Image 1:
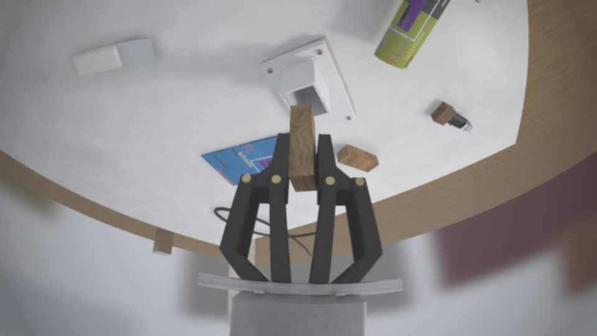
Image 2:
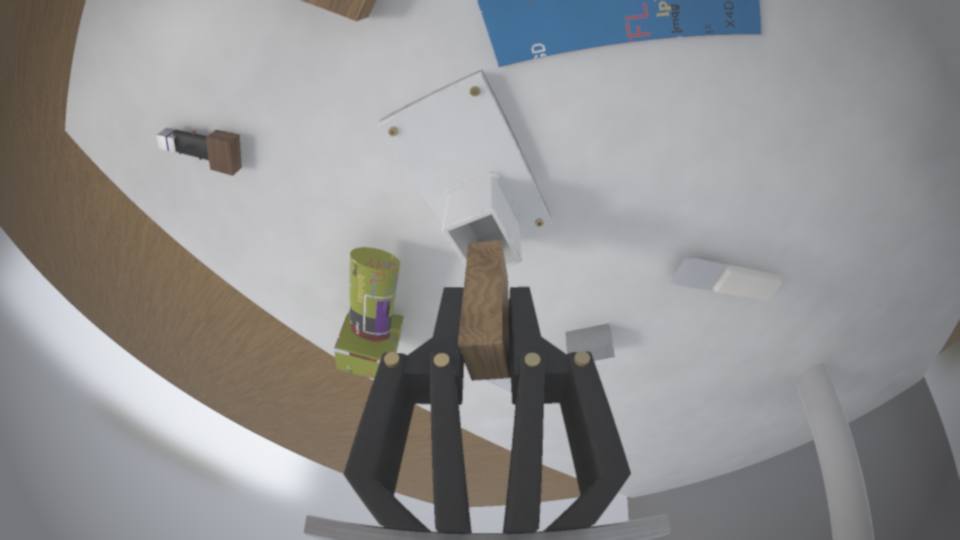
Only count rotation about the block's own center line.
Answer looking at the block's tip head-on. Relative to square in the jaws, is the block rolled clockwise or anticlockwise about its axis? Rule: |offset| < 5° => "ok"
Clockwise
